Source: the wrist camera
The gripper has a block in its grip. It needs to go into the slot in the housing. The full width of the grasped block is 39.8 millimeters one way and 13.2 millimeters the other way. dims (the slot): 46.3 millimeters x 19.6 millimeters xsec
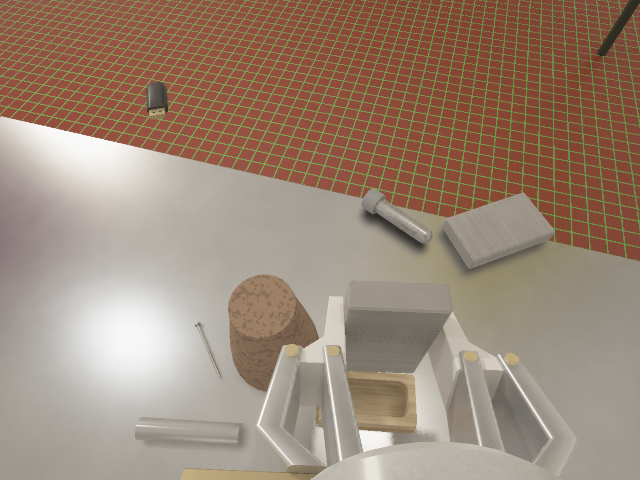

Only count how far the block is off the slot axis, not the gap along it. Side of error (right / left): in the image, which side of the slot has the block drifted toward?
Right
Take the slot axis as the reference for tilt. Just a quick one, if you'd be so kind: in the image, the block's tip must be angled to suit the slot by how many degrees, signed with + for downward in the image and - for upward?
-5°
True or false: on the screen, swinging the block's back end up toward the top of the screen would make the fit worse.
True
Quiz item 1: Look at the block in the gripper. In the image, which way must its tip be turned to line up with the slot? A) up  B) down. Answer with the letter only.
A
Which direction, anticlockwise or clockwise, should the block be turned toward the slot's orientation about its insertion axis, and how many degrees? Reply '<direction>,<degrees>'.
clockwise,2
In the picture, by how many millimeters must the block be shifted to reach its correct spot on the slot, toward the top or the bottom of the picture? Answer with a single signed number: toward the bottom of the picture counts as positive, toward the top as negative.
+12.0 mm
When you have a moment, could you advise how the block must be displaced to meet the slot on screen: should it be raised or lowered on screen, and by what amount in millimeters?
Lowered, 12.0 mm
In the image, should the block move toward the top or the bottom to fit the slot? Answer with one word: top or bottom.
bottom
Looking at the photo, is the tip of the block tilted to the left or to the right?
To the left.
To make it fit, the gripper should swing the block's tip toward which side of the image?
Right
